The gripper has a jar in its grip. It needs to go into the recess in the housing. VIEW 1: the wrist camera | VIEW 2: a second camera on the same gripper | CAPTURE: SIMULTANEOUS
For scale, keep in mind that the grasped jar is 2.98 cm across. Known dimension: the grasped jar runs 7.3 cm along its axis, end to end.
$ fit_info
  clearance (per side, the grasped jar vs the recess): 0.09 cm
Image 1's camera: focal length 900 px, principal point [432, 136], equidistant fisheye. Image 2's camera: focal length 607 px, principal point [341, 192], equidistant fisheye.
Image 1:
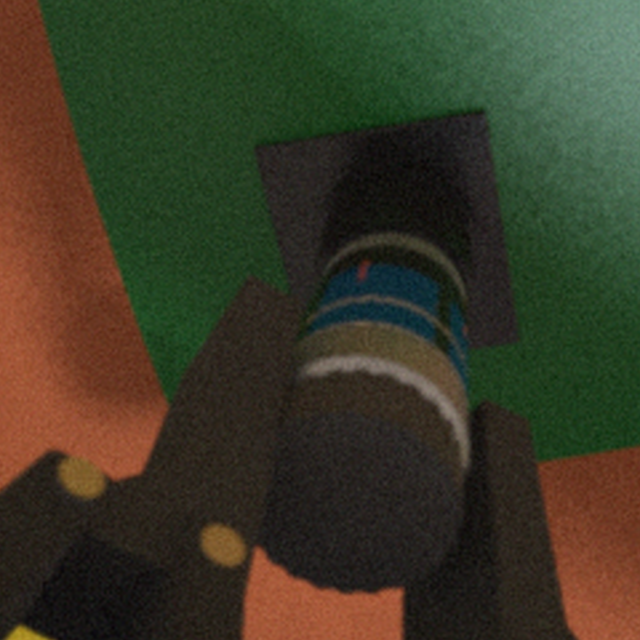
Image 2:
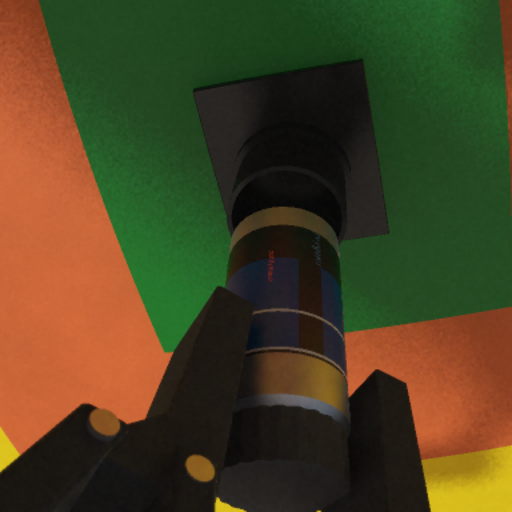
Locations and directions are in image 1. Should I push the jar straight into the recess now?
No. Swing the jar's back end 3° right and 10° away from the camera, pivoting on its leading end. Move the jar 3.4 mm away from the camera. Then push it straight in.
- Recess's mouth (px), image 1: [392, 299]
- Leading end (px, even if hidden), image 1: [391, 302]
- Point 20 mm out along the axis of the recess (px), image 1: [387, 353]
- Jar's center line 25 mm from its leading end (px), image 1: [380, 353]
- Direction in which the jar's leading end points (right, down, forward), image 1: [0.03, -0.18, 0.98]
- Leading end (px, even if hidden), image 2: [284, 243]
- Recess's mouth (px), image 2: [286, 220]
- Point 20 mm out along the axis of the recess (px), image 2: [281, 260]
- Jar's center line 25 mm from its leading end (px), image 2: [282, 311]
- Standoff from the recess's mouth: 6.8 mm
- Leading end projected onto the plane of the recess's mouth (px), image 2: [286, 231]
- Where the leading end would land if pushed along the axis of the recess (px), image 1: [393, 285]
